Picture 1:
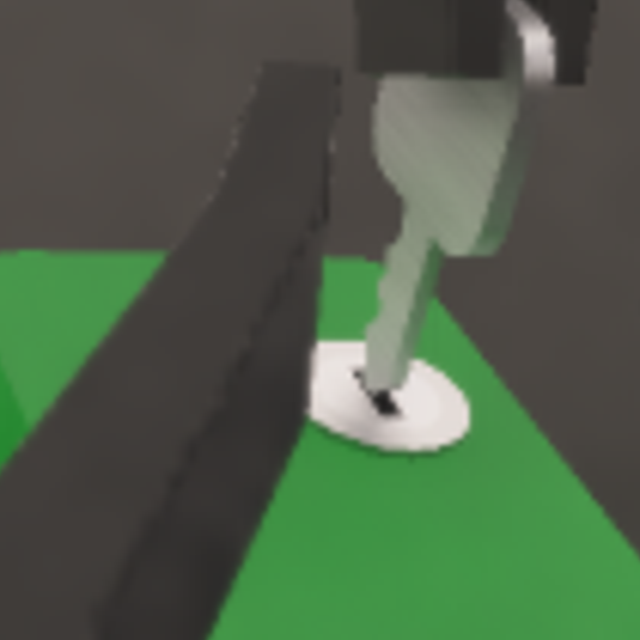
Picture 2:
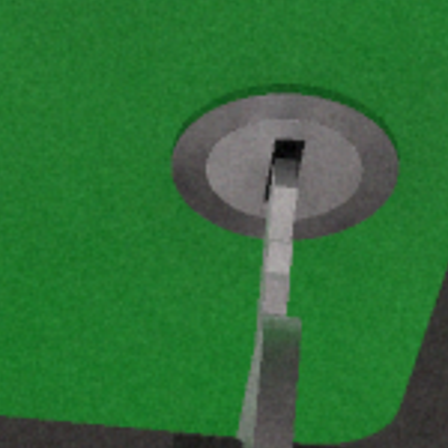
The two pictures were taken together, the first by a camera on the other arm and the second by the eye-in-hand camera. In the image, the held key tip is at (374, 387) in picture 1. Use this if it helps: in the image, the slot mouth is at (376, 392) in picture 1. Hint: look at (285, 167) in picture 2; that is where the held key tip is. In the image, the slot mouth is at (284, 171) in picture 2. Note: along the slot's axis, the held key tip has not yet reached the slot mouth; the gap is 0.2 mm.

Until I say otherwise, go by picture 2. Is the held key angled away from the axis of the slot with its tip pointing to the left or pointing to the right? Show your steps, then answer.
Tip at (285, 167)
20 mm back along its center line: (269, 350)
If it were straight, that would be at (276, 348)
The difference has a component of 7.4 px to the left
At about 11.53 px/mm, that's 7.4 / 11.53 = 0.6 mm
Its tail end leans asin(0.6 / 20) = 2° that way, so its tip points to the right
Answer: Right
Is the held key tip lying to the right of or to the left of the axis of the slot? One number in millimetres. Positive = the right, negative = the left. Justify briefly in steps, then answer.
Tip at (285, 167), slot at (284, 171)
Gap along the axis ≈ 0.2 mm
Pushed straight in, it lands at (285, 166)
Its miss has a component of 0.9 px to the right
Scale that way ≈ 10.89 px/mm
Offset = 0.9 / 10.89 = 0.1 mm
Answer: 0.1
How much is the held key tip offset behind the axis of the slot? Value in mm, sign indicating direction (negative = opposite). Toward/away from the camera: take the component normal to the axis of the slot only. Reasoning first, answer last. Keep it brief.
Picture 2: tip at (285, 167), slot at (284, 171)
Picture 1: tip at (374, 387), slot at (376, 392)
Let g be the gap along the axis, d the offset away from picture 2's camera, and s the offset to the right in picture 2
s ≈ 0.1 mm
In picture 2 it looks -0.3 mm out along the axis: 0.77 g + 0.63 d = -0.3
In picture 1 it looks 0.5 mm out along the axis: 0.87 g - 0.4 d + 0.31 s = 0.5
Solving: g = 0.2 mm, d = -0.7 mm
Answer: -0.7
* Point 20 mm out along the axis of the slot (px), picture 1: (425, 233)
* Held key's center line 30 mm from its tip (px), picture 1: (443, 147)
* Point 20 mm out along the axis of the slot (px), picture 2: (275, 350)
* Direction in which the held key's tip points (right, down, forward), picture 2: [0.12, -0.89, 0.45]
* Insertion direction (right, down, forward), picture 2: [0.09, -0.88, 0.47]
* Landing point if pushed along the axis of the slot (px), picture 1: (374, 389)
